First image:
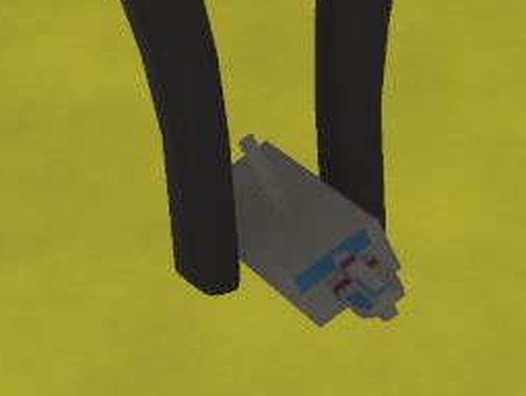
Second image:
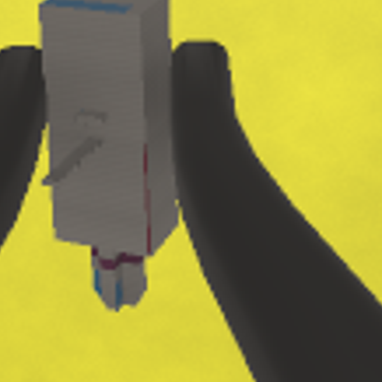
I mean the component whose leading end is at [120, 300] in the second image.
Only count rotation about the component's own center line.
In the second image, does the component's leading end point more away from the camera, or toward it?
away

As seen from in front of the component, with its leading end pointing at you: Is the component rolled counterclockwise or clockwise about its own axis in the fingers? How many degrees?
23° counterclockwise

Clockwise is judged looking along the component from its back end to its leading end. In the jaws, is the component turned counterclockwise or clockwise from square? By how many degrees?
23° clockwise

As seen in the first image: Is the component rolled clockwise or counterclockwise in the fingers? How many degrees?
23° counterclockwise
